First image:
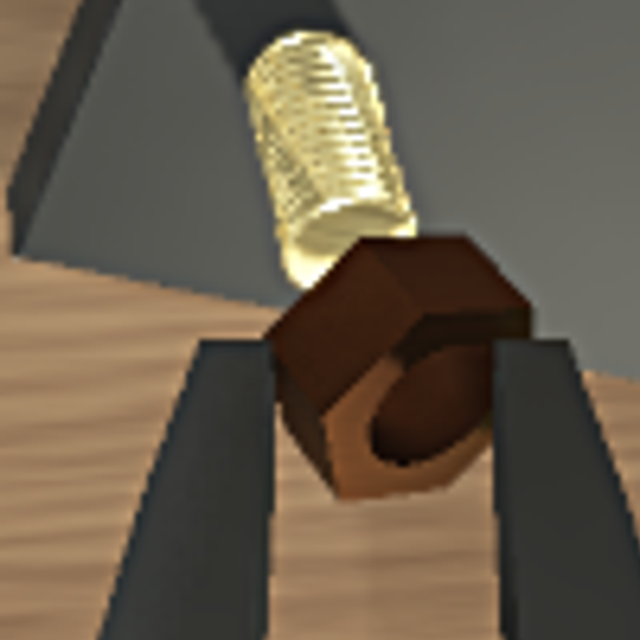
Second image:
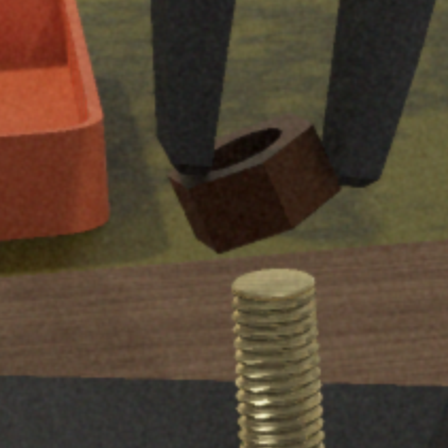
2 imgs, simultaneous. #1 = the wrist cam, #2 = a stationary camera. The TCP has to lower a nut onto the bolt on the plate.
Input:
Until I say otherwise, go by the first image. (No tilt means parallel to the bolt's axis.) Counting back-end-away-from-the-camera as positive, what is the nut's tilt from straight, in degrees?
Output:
6 degrees
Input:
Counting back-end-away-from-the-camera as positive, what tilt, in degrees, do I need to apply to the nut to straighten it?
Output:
-6 degrees
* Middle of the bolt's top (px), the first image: [352, 251]
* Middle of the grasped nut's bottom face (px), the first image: [371, 326]
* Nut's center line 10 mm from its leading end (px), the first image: [434, 404]
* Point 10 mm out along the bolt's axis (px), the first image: [372, 329]
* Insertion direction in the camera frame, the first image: [-0.18, -0.62, 0.76]
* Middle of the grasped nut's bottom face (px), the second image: [269, 215]
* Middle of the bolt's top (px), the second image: [273, 281]
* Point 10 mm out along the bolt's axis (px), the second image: [269, 211]
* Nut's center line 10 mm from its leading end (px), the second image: [240, 151]
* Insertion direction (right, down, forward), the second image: [0.04, 0.98, 0.22]
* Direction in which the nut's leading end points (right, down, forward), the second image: [0.38, 0.89, 0.25]
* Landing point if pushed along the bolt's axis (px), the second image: [272, 280]
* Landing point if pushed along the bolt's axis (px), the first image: [352, 253]
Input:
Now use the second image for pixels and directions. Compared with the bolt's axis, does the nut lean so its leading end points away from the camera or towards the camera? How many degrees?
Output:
Away, 1°
